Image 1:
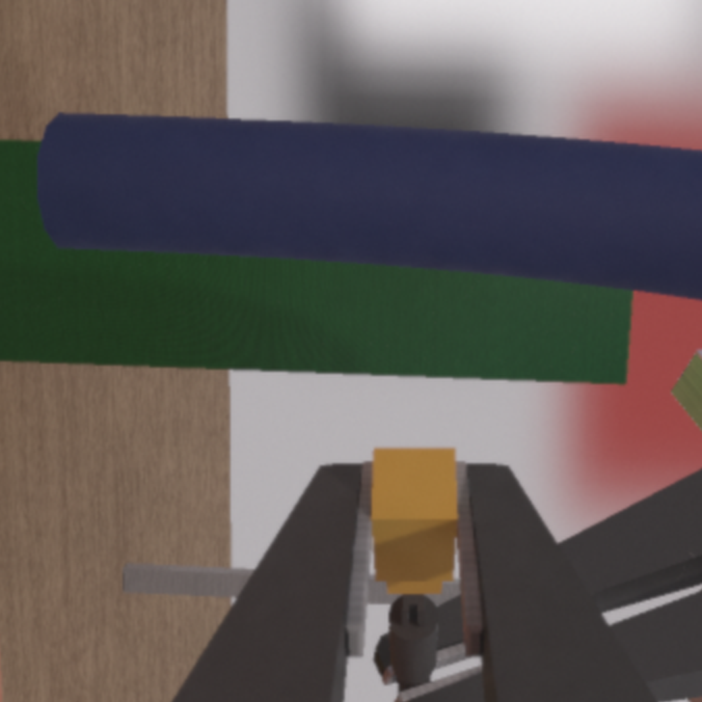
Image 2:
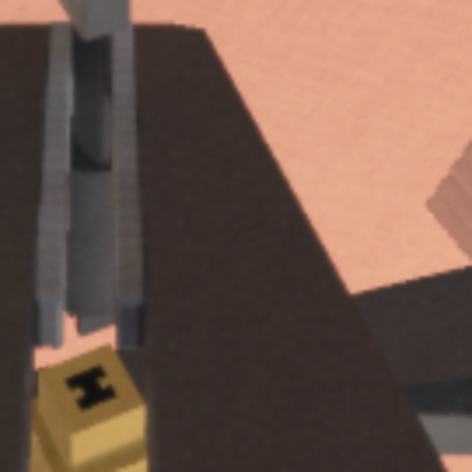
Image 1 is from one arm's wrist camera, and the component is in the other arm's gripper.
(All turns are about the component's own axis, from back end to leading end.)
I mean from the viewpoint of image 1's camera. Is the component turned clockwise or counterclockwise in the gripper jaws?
clockwise

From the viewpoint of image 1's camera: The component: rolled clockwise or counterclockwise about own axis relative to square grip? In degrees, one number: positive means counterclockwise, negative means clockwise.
-25
